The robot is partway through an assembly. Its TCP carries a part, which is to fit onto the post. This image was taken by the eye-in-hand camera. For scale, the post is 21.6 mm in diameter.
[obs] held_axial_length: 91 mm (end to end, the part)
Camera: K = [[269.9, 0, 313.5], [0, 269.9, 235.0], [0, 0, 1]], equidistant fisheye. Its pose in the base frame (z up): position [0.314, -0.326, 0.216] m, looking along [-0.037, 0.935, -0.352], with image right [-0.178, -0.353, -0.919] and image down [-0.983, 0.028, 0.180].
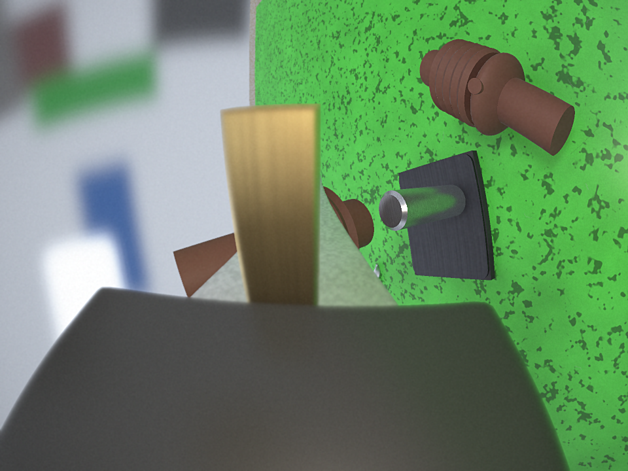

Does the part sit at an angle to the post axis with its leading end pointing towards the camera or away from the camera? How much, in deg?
away, 1°
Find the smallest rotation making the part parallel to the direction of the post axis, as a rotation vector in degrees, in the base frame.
[-1, 6, 1]
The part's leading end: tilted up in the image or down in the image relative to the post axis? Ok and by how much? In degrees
up, 6°
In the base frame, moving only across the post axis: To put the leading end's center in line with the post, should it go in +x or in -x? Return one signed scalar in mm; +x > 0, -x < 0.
3.1
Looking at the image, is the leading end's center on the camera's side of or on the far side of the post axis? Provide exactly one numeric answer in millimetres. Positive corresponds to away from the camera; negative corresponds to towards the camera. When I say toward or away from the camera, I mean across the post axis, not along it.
12.5
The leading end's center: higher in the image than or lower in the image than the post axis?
lower
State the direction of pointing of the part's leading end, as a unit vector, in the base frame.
[0.11, 0.14, -0.98]
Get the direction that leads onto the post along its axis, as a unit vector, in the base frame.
[0.00, 0.11, -0.99]
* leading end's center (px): (357, 222)
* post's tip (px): (389, 211)
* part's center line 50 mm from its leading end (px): (272, 252)
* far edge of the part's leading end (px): (343, 225)
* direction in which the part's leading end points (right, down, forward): [0.84, -0.28, 0.47]
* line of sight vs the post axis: 46°
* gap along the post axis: 13.4 mm
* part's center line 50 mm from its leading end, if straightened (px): (268, 239)
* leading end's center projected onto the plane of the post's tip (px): (375, 219)
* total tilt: 7°
